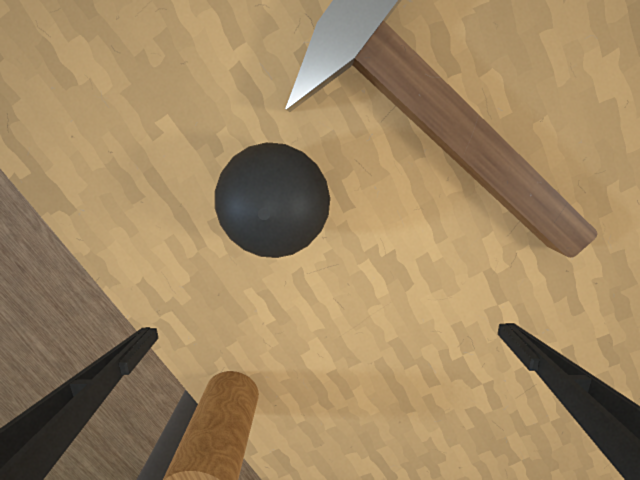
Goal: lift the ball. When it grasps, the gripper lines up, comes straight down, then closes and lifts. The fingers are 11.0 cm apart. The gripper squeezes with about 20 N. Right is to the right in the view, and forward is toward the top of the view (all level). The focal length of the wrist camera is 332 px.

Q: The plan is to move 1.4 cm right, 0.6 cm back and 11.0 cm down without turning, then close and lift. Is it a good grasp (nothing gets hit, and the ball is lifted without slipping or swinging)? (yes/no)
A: no
